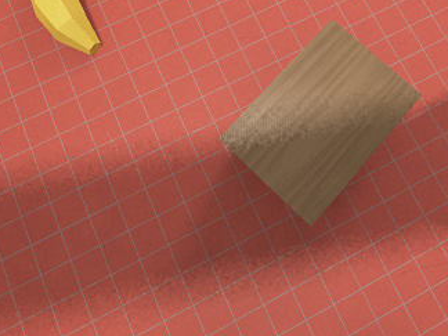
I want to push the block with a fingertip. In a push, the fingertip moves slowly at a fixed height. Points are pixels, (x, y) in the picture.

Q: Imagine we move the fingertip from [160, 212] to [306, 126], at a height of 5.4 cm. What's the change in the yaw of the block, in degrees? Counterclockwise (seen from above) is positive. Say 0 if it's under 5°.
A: 0
